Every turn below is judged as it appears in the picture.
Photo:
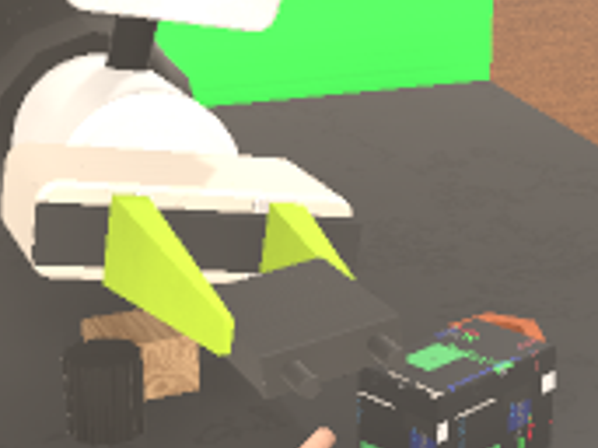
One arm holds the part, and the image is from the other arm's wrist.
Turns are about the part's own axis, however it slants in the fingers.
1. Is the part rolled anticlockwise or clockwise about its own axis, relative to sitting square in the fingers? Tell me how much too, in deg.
Anticlockwise, 18 deg

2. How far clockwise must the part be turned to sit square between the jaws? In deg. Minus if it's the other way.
18

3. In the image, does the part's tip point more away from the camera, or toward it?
Toward
